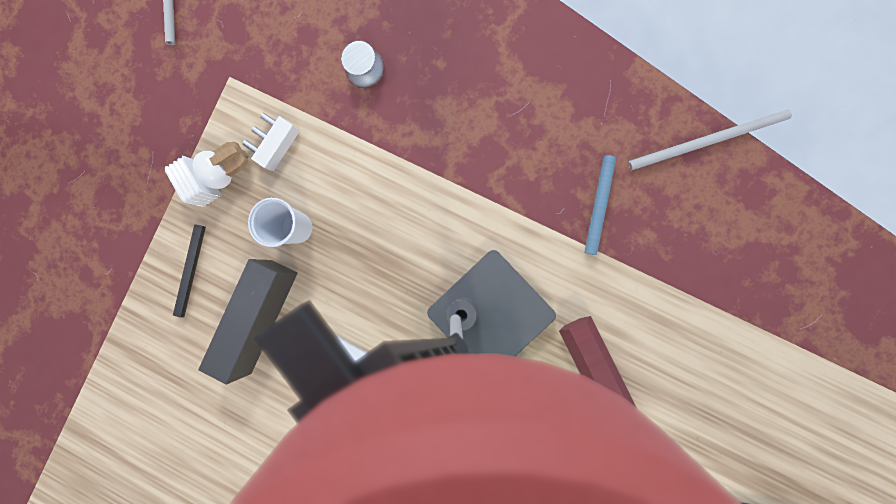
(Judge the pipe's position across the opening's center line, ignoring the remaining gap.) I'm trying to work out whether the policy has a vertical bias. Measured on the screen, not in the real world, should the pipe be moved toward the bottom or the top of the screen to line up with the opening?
Top

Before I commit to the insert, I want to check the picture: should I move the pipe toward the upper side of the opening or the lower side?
Move it toward the upper side in the picture.

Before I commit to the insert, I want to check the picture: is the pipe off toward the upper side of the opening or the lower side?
It's off toward the lower side in the picture.

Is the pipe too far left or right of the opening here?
left

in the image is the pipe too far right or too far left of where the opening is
too far left

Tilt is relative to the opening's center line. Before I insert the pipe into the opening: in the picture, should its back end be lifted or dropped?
Lifted

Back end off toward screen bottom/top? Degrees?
Toward screen bottom, 5°

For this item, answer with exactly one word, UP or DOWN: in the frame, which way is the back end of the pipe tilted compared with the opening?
DOWN

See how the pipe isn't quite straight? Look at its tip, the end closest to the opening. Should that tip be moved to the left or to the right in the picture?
Right
